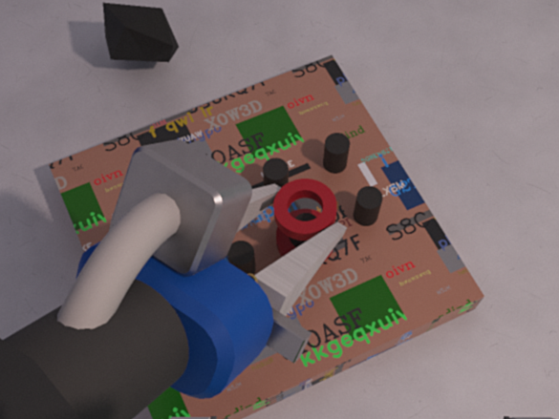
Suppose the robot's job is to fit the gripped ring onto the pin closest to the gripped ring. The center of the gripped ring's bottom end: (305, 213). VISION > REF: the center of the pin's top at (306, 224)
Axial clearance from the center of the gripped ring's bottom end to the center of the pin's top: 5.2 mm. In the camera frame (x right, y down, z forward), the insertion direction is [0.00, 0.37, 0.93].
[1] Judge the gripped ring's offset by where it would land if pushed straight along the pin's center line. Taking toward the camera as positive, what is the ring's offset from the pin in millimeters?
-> -3 mm

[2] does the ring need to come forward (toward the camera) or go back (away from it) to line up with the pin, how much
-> forward, 3 mm

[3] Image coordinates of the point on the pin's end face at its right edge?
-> (319, 225)

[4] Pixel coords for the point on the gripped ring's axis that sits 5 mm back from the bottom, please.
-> (305, 207)

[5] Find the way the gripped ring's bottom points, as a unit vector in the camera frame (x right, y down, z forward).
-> [0.02, 0.39, 0.92]

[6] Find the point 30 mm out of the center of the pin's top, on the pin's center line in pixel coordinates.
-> (308, 192)

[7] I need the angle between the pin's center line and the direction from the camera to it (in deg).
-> 28°

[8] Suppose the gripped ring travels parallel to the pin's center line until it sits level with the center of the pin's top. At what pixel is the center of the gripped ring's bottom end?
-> (304, 218)
